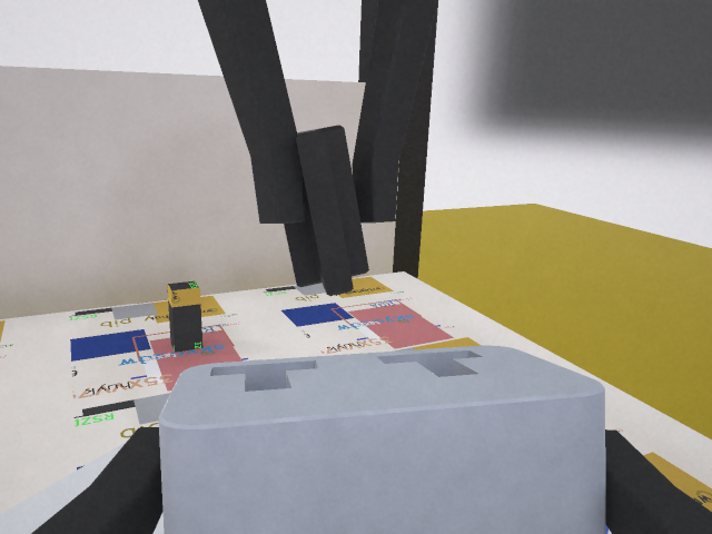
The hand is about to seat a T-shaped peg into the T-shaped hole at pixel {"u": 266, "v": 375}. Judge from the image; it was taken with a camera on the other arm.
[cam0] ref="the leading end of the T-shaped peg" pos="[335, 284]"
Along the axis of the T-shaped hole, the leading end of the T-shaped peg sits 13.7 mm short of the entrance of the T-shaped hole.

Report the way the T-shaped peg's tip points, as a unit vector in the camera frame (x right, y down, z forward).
[0.18, 0.95, 0.26]
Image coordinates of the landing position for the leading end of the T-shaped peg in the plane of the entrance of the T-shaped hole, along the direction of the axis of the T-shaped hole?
[337, 334]
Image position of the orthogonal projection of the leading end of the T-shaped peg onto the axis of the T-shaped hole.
[263, 305]
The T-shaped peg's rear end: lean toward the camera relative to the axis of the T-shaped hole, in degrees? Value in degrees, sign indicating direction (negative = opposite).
12
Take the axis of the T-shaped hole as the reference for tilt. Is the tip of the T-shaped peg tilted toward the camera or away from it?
away
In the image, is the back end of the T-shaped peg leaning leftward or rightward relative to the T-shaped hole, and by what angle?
Leftward, 9°
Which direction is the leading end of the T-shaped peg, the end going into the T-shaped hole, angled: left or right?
right
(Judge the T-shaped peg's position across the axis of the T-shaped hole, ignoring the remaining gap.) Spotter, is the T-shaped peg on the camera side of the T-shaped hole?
No
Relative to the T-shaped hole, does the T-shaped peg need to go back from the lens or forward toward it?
Forward toward the lens, 45.4 mm.
